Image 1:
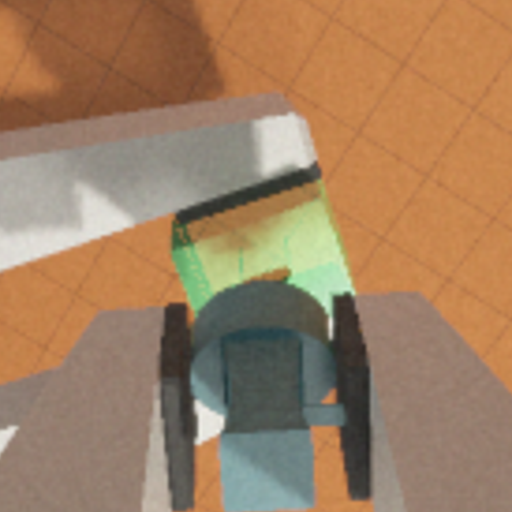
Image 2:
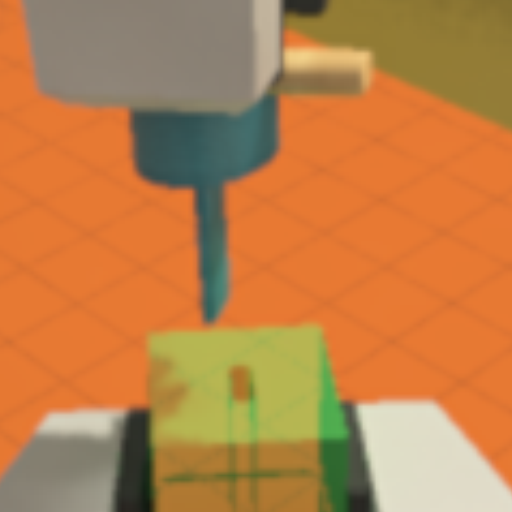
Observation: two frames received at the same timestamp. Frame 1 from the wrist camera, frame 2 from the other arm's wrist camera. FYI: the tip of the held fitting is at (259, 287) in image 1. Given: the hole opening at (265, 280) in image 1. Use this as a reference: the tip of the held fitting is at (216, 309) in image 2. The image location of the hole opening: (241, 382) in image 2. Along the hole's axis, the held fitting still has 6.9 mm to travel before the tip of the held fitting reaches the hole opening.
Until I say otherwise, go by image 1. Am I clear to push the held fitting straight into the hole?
No. Roll the held fitting 16° anticlockwise, as seen from its back end. Shift the held fitting 0.9 mm to the right and 1.7 mm further from the camera. Then slide it straight in.
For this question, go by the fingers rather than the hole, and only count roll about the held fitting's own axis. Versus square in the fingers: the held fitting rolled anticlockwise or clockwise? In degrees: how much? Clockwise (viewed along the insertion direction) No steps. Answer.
0°
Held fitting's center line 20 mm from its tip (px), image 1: (262, 349)
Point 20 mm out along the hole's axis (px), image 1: (270, 343)
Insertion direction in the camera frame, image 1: [-0.03, -0.46, 0.89]
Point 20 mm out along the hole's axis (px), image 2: (237, 147)
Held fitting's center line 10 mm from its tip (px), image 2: (209, 190)
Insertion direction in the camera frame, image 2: [0.04, 0.83, 0.56]
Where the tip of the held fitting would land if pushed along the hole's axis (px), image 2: (218, 385)
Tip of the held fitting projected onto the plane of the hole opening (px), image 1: (258, 267)
